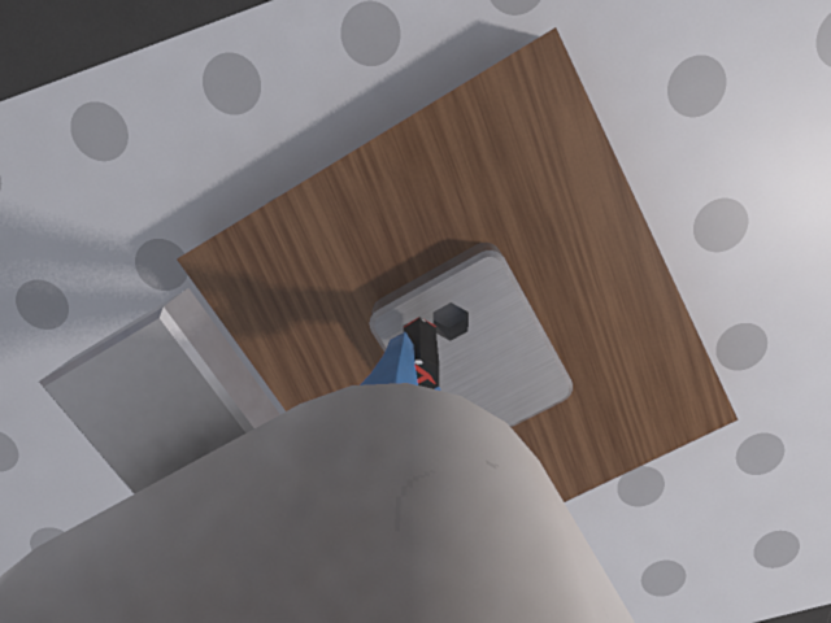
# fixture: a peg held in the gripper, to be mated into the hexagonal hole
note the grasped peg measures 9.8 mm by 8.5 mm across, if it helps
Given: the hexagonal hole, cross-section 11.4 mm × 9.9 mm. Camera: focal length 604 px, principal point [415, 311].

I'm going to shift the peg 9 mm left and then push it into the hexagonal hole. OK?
Not yet. That move goes the wrong way. Move the peg 9 mm right. Then guide it straight in.
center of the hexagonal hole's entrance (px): [450, 321]
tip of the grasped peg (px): [419, 333]
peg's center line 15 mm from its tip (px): [419, 355]
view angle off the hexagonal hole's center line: 19 degrees
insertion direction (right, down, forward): [0.00, -0.31, 0.95]
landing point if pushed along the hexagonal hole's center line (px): [419, 323]
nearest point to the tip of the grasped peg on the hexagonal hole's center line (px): [452, 331]
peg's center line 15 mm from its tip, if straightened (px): [419, 355]
